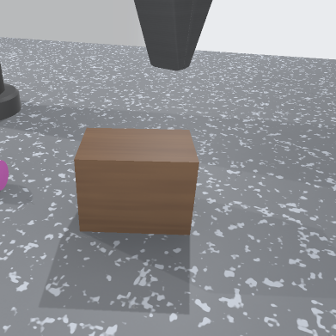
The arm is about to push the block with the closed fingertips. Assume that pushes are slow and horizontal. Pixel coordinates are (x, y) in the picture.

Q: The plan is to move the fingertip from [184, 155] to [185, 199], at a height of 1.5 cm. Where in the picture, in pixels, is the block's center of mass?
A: [135, 179]

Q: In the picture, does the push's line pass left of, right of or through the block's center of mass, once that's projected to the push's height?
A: Right of it

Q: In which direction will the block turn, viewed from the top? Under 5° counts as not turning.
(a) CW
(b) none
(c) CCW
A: a
